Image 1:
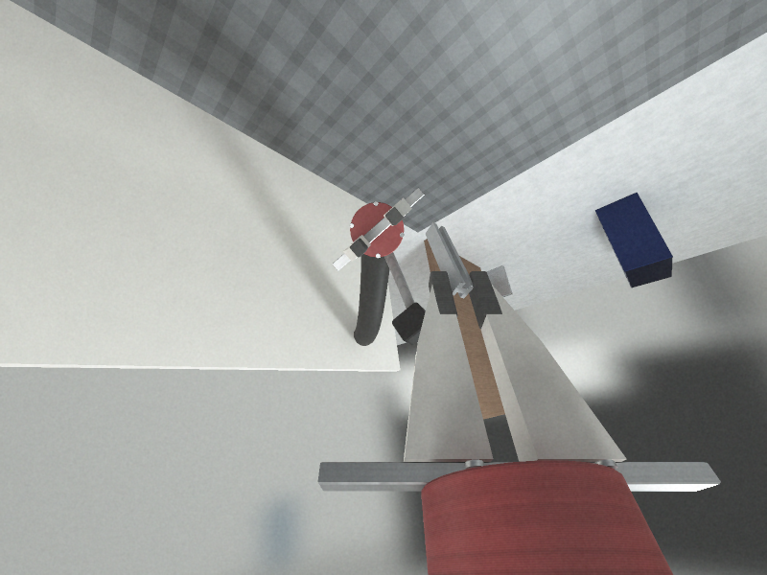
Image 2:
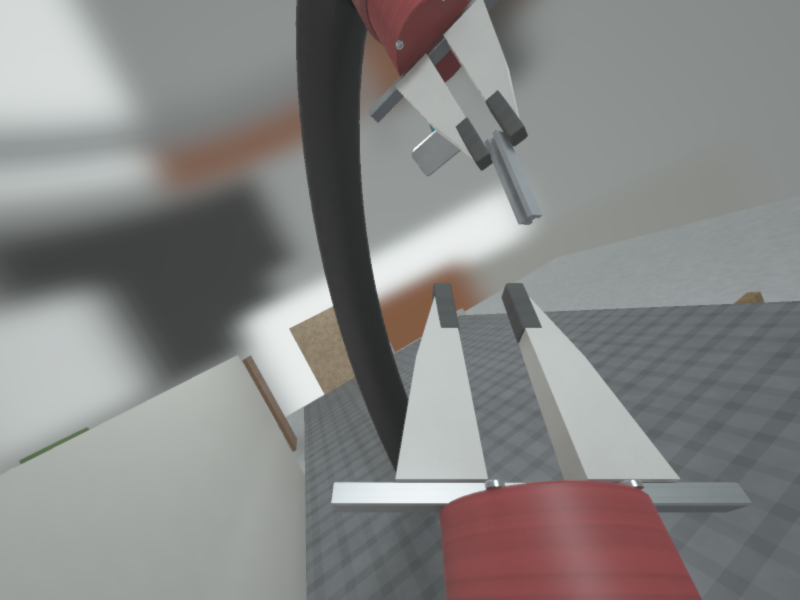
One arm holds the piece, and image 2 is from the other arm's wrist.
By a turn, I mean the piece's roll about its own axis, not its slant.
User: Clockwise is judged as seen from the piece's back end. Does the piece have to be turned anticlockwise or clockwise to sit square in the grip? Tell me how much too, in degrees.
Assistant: anticlockwise, 27 degrees
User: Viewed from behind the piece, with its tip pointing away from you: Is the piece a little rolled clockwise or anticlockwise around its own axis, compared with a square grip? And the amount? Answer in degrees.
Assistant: clockwise, 27 degrees
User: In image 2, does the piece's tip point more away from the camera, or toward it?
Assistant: toward
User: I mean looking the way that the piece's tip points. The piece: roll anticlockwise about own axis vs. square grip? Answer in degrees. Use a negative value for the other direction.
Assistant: -27
